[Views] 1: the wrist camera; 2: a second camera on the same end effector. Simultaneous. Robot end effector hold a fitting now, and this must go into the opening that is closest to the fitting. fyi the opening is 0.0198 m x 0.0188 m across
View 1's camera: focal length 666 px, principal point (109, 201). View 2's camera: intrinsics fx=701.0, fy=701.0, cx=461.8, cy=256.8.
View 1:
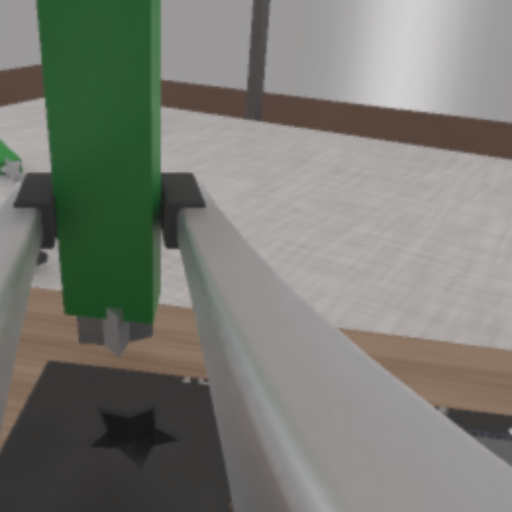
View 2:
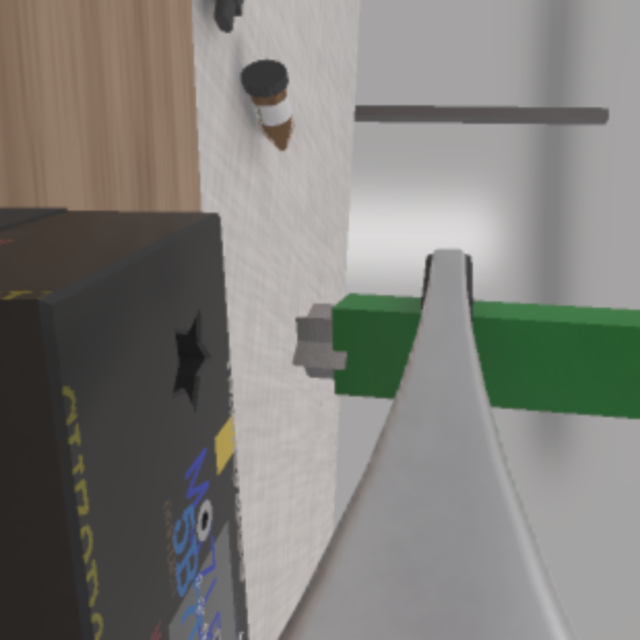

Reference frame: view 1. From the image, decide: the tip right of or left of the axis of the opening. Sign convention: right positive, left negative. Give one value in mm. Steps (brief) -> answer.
Tip at (114, 332), opening at (132, 431)
Gap along the axis ≈ 23.7 mm
Pushed straight in, it lands at (114, 424)
Its miss has a component of 18.1 px left
Scale that way ≈ 4.46 px/mm
Offset = 18.1 / 4.46 = 4.1 mm
Answer: -4.1
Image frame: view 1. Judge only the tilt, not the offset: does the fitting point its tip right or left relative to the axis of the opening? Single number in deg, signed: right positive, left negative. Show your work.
Tip at (114, 332)
50 mm back along its center line: (105, 113)
If it were straight, that would be at (115, 101)
The difference has a component of 9.0 px left
At about 5.45 px/mm, that's 9.0 / 5.45 = 1.7 mm
Its tail end leans asin(1.7 / 50) = 2° that way, so its tip points right
Answer: +2
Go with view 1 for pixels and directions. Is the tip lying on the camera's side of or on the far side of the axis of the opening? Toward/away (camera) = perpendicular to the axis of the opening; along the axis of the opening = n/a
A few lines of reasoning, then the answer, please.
View 1: tip at (114, 332), opening at (132, 431)
View 2: tip at (305, 340), opening at (191, 360)
Let g be the gap along the axis, d the offset away from view 1's camera, and s the offset to the right in view 1
s ≈ -4.1 mm
In view 1 it looks 19.8 mm out along the axis: 0.78 g + 0.62 d + 0.01 s = 19.8
In view 2 it looks -4.5 mm across the axis (down is positive): -0.53 d + 0.84 s = -4.5
Solving: g = 23.9 mm, d = 2.0 mm
Answer: Far side
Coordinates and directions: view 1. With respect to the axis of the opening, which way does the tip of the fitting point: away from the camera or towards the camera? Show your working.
If it were straight, the fitting would be seen about 59° from end-on
It's seen about 50° from end-on
Its tail end leans 59 - 50 = 9° towards the camera, so its tip points away from the camera
Answer: Away
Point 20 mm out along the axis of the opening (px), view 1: (133, 353)
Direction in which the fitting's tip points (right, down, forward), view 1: [0.04, 0.88, 0.48]
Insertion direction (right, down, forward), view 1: [0.00, 0.94, 0.34]
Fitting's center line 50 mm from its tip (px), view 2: (545, 356)
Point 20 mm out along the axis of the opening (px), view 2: (287, 361)
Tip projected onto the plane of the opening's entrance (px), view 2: (192, 338)
